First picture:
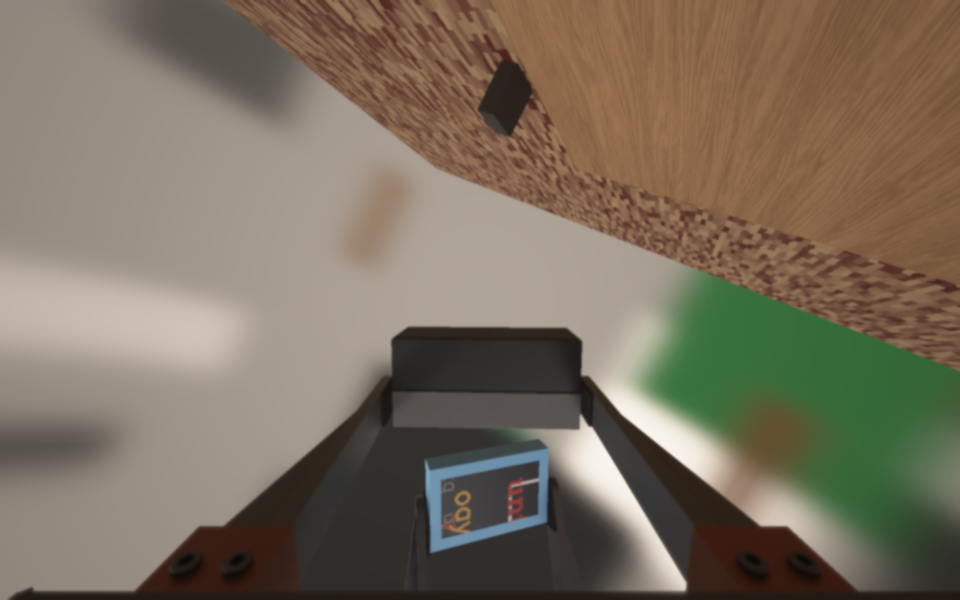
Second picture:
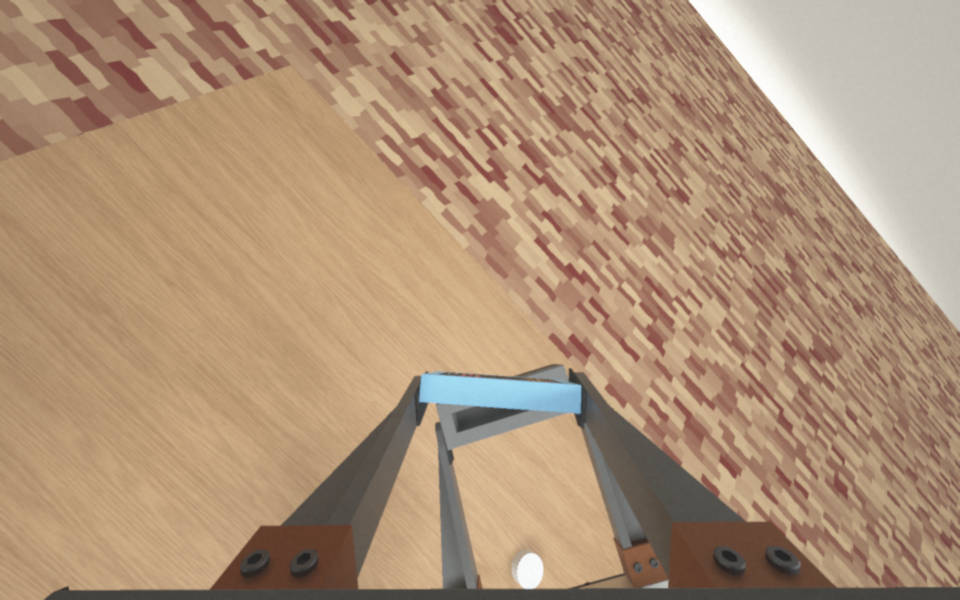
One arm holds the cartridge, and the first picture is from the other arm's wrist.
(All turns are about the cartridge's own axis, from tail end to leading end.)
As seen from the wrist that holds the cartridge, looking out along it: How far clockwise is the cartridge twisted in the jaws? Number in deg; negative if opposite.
5
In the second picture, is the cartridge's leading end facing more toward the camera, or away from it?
Away
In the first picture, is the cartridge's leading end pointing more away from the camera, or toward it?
Toward
